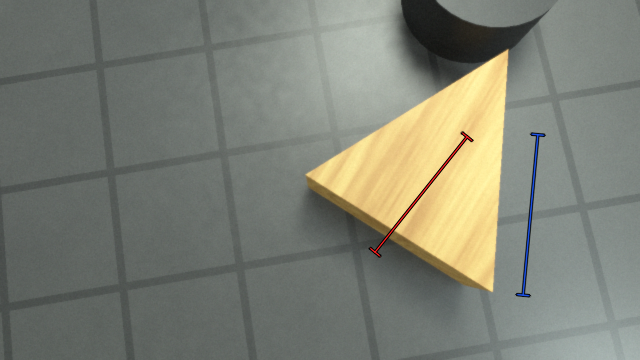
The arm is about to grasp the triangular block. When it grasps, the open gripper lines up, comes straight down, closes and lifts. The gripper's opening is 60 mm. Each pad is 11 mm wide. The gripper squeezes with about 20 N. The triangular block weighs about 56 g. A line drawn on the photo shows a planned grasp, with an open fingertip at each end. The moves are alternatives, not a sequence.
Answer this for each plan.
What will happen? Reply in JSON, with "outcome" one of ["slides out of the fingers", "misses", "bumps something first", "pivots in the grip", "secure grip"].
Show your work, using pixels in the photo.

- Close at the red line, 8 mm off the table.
Open fingertips: (375, 252) and (467, 136)
Way in: a finger hits the triangular block at (478, 112).
Answer: {"outcome": "bumps something first"}

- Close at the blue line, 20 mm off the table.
Open fingertips: (523, 295) and (537, 134)
Way in: clear.
Between the pads: nothing. They close 10 mm to the side of it.
Answer: {"outcome": "misses"}
